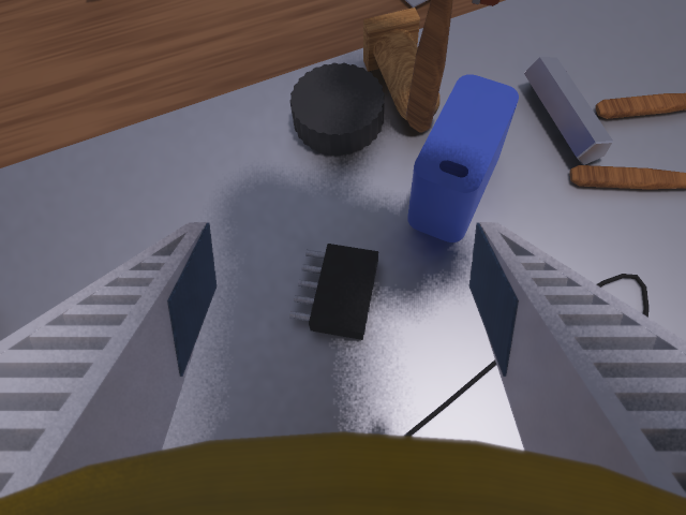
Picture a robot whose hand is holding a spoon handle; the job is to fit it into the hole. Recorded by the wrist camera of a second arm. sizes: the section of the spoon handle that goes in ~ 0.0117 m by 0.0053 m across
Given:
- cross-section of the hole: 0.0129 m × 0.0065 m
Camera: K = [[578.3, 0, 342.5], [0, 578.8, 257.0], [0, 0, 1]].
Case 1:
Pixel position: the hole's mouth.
(453, 168)
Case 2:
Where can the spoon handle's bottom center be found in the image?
(417, 127)
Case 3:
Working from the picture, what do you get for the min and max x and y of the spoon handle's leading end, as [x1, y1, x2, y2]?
[409, 121, 424, 132]
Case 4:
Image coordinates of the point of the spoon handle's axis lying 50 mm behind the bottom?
(435, 32)
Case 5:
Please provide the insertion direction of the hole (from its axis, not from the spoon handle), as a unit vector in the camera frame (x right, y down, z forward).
[0.04, 0.46, 0.89]
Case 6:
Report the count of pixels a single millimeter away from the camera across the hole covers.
1.9
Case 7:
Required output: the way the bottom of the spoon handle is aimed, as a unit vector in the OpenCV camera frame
[-0.01, 0.43, 0.90]
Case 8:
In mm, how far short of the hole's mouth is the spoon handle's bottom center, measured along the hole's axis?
16.2 mm
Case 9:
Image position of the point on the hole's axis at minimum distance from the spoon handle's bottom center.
(459, 144)
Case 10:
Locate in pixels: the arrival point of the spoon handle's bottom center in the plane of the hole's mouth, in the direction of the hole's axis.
(414, 151)
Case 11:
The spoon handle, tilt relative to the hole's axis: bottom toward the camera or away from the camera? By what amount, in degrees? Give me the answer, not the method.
Away, 1°
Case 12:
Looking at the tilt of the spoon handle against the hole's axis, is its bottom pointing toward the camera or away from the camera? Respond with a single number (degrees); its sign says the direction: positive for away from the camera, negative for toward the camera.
1
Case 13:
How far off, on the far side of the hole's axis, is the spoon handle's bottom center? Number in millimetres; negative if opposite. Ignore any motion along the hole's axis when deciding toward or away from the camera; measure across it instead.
6.1
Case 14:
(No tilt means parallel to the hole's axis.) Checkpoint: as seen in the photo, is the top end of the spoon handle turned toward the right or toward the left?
right
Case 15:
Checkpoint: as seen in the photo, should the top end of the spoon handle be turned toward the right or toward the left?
left
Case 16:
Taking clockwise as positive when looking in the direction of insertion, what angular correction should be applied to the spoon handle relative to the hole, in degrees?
-16°
